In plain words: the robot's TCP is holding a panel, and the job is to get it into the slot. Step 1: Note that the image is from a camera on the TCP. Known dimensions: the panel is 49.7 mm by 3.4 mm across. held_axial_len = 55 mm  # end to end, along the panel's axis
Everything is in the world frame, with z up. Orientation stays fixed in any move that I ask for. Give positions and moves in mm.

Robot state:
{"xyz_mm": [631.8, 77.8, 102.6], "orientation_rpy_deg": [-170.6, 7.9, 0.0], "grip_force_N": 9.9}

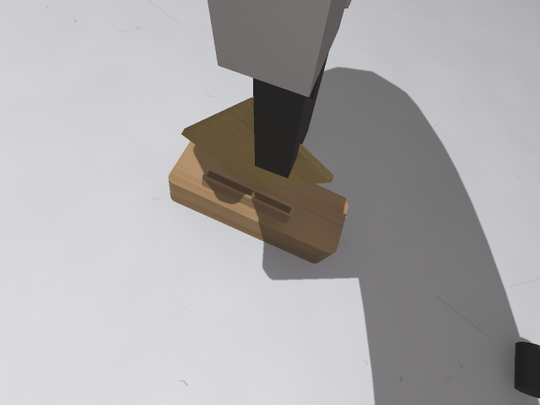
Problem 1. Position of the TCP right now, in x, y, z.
[631.8, 77.8, 102.6]
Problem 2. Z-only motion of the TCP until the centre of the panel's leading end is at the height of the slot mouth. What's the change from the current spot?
[0.0, 0.0, -13.2]
